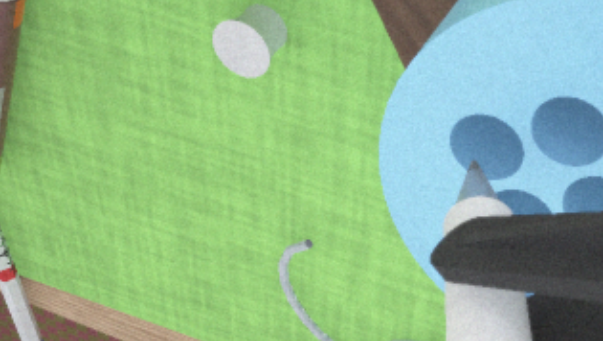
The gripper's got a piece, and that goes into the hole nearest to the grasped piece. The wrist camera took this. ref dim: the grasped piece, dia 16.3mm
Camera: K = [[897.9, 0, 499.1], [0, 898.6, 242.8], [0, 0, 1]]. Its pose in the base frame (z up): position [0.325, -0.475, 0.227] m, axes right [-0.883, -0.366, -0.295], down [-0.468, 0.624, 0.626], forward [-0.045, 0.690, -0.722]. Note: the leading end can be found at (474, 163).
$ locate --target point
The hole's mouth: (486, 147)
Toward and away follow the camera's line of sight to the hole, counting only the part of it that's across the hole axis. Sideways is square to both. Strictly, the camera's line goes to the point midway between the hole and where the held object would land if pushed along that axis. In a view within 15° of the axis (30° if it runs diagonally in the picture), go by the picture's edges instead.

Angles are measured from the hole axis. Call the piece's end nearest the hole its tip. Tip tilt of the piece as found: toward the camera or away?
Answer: As found, the tip is tilted 12° away from the camera.
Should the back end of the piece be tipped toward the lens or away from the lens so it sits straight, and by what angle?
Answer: Away from the lens, 12°
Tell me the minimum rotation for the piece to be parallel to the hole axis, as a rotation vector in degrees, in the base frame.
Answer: [-11, 18, 0]
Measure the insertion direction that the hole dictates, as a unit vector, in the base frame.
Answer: [0.00, 0.00, -1.00]
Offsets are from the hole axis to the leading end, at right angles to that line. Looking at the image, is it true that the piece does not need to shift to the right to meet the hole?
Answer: No
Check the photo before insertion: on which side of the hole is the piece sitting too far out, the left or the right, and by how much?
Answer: The left, 1 mm
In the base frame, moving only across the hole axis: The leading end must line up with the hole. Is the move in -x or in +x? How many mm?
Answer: -x, 1 mm
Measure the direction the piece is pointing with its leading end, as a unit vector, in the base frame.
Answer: [0.31, 0.20, -0.93]
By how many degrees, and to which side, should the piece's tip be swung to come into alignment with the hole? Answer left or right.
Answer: 17 degrees, right
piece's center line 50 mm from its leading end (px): (485, 294)
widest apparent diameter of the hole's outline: 78 px
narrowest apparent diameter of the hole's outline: 61 px
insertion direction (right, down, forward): [0.29, -0.63, 0.72]
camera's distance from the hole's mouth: 22.6 cm
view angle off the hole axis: 39°
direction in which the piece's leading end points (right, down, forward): [-0.07, -0.60, 0.79]
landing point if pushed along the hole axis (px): (481, 150)
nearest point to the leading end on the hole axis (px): (479, 160)
